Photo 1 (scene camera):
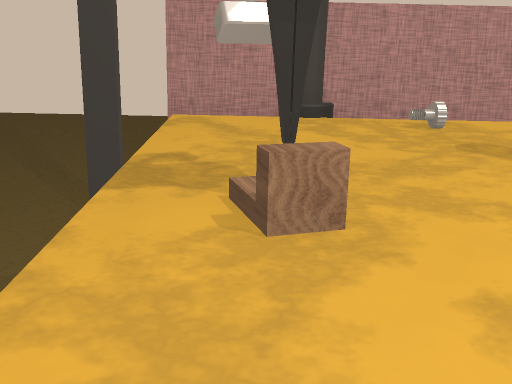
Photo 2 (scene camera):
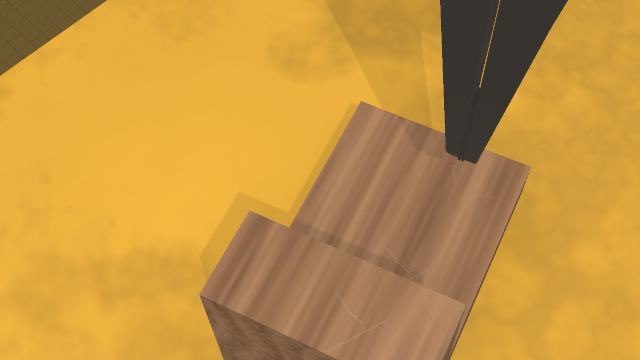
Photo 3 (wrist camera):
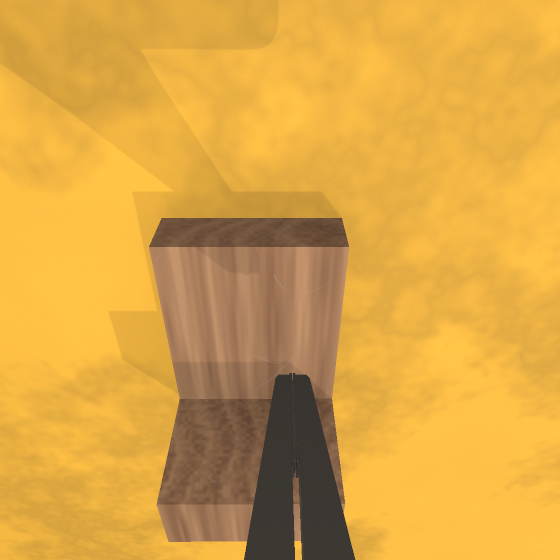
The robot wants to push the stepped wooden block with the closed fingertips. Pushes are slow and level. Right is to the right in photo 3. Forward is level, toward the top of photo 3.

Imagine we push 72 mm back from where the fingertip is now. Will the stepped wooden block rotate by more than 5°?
Yes.
